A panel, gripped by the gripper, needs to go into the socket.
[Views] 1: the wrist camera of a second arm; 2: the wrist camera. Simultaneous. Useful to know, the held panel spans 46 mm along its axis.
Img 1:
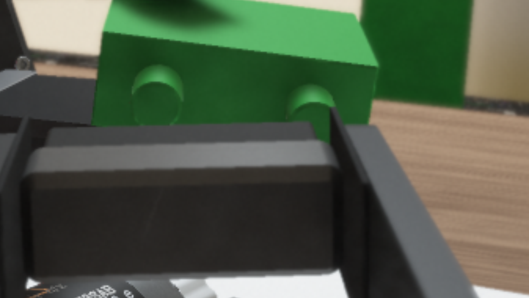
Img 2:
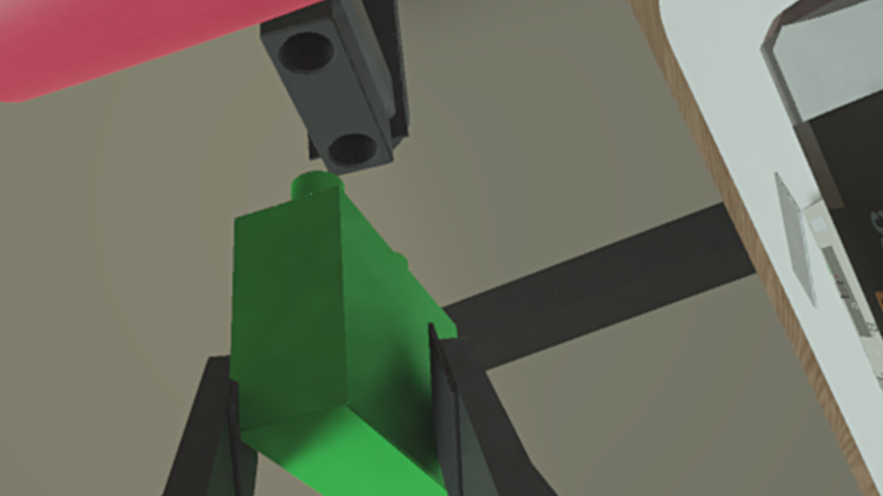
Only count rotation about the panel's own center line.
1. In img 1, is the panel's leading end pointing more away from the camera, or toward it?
Toward
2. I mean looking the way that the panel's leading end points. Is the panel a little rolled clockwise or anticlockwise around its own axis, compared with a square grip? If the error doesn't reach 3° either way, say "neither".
Anticlockwise
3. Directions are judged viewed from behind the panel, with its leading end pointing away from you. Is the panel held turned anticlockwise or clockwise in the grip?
Anticlockwise
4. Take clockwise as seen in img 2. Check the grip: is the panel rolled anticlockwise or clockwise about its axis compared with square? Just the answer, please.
Anticlockwise
